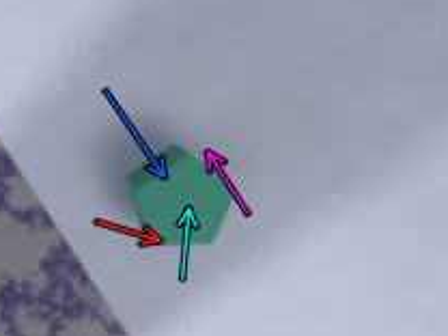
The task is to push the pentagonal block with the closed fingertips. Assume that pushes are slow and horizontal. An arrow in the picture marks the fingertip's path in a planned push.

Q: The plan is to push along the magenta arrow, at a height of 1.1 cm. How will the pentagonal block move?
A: It slides, and turns counterclockwise by about 40° (seen from above).

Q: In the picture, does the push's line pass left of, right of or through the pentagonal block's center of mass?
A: Right of it

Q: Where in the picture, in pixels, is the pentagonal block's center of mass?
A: (177, 197)

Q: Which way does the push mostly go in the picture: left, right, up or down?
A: up

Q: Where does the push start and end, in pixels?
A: From (247, 213) to (207, 152)
